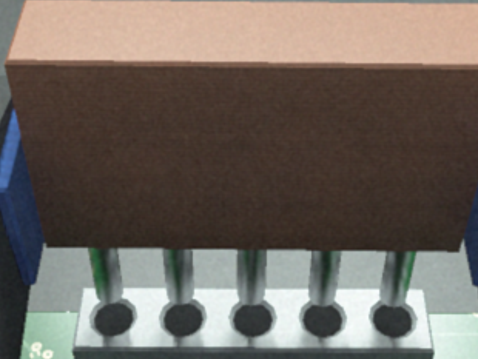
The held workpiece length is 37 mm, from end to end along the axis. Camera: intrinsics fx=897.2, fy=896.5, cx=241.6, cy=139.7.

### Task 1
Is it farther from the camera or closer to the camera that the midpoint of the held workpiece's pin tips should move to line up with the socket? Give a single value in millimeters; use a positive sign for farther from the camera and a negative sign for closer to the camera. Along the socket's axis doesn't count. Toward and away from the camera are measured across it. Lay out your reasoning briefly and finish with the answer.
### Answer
Bottom at [251, 294], socket at [252, 317]
Gap along the axis ≈ 2.9 mm
Pushed straight in, it lands at [251, 308]
Its miss has a component of 8.9 px farther from the camera
Scale that way ≈ 7.4 px/mm
Offset = 8.9 / 7.4 = 1.2 mm
Final answer: -1.2
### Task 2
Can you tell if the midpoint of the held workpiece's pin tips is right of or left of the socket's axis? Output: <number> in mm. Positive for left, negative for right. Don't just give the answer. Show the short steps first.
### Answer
Bottom at [251, 294], socket at [252, 317]
Gap along the axis ≈ 2.9 mm
Pushed straight in, it lands at [251, 308]
Its miss has a component of 1.7 px left
Scale that way ≈ 8.7 px/mm
Offset = 1.7 / 8.7 = 0.2 mm
Final answer: 0.2
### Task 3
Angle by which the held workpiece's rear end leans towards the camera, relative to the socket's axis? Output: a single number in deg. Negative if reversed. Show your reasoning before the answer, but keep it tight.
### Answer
Bottom at [251, 294]
30 mm back along its center line: [255, 92]
If it were straight, that would be at [250, 100]
The difference has a component of 8.2 px farther from the camera
At about 7.62 px/mm, that's 8.2 / 7.62 = 1.1 mm
Its rear end leans asin(1.1 / 30) = 2° that way, so its bottom points closer to the camera
Final answer: -2
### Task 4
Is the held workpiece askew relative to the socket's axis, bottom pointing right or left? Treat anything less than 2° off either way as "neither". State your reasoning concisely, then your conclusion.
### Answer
Bottom at [251, 294]
30 mm back along its center line: [255, 92]
If it were straight, that would be at [250, 100]
The difference has a component of 4.2 px right
At about 11.17 px/mm, that's 4.2 / 11.17 = 0.4 mm
Its rear end leans asin(0.4 / 30) = 1° that way, so its bottom points left
Final answer: neither
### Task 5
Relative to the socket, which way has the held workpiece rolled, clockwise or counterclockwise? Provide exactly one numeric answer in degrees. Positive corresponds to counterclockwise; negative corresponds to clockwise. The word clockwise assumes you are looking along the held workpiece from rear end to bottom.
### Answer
0
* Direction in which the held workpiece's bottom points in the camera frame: [0.00, 0.72, 0.69]
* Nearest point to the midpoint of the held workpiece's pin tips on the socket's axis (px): [252, 302]
